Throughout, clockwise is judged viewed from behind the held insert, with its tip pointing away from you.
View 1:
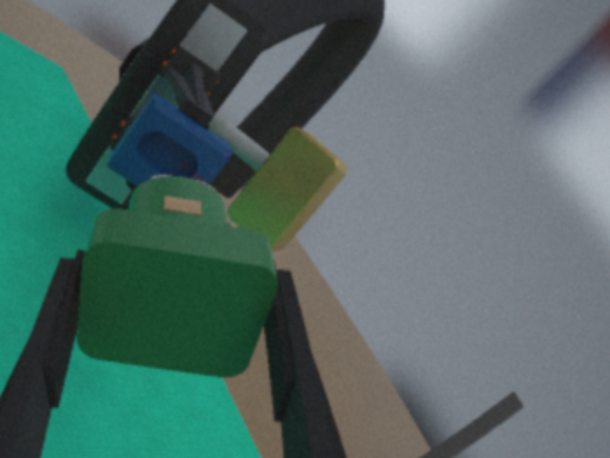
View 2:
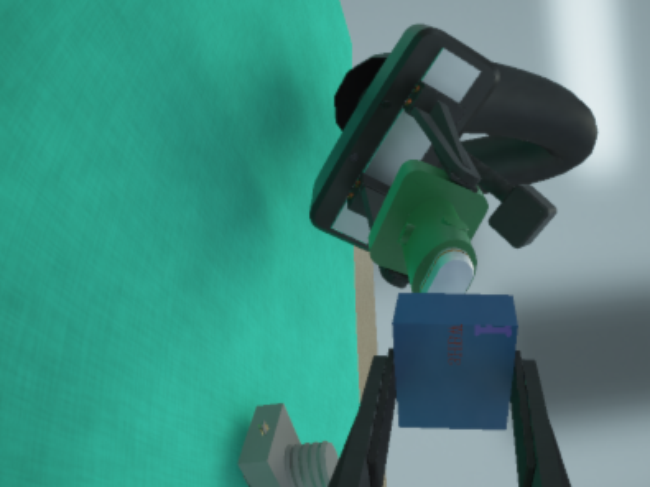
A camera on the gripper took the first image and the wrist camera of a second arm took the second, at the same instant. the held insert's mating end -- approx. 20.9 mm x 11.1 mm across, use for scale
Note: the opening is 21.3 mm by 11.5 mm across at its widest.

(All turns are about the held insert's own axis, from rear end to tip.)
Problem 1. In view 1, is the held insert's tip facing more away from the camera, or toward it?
Away

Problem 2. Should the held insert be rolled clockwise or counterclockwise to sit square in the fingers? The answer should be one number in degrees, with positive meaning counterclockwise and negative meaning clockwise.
7

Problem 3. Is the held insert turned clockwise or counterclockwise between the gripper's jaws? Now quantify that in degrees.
7° clockwise
